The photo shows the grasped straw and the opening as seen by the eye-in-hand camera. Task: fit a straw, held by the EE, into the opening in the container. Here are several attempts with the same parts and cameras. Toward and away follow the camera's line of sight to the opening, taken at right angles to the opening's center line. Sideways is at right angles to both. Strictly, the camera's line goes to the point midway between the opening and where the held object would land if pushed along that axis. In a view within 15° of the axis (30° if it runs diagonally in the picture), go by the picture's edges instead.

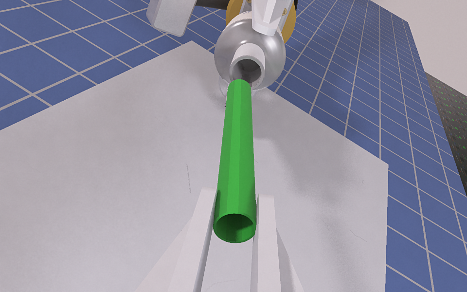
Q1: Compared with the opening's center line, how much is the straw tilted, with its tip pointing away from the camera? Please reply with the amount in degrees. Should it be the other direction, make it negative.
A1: -5

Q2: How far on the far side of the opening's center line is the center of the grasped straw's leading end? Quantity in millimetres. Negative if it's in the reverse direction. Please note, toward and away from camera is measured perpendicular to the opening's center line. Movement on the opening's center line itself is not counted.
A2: 4.5
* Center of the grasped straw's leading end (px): (239, 90)

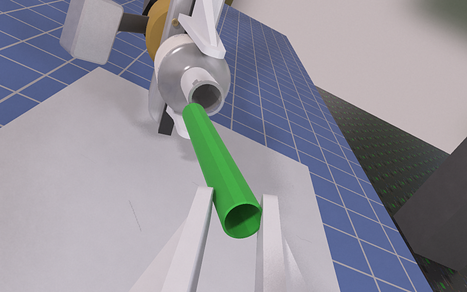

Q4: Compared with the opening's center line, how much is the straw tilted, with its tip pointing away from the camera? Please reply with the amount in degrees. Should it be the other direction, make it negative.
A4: 0

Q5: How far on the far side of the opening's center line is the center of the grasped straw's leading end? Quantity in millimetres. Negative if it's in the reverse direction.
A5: 2.5
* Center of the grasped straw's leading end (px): (193, 114)

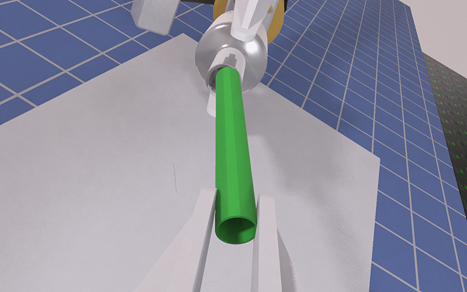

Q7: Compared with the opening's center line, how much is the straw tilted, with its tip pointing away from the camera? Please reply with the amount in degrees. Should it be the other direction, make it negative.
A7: -5

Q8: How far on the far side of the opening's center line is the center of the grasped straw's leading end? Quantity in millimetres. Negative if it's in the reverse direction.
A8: -5.2
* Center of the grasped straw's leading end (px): (227, 78)

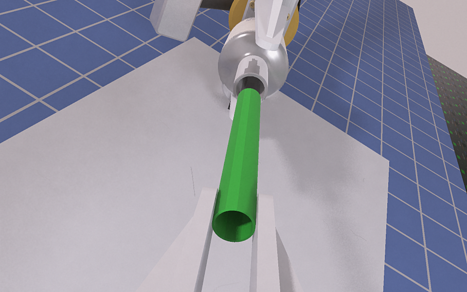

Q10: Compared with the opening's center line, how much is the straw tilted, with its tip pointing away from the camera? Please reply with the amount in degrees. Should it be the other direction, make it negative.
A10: 0

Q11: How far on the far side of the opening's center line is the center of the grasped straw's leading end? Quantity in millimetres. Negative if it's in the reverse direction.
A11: 0.0
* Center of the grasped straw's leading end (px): (249, 99)

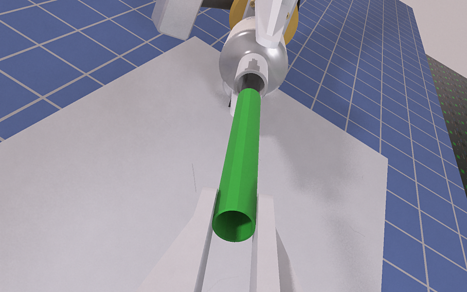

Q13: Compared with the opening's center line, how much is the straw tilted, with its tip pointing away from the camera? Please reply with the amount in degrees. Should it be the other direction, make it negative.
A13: 0

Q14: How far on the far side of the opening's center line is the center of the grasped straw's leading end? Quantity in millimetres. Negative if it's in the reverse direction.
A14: 0.0
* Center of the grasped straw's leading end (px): (249, 99)
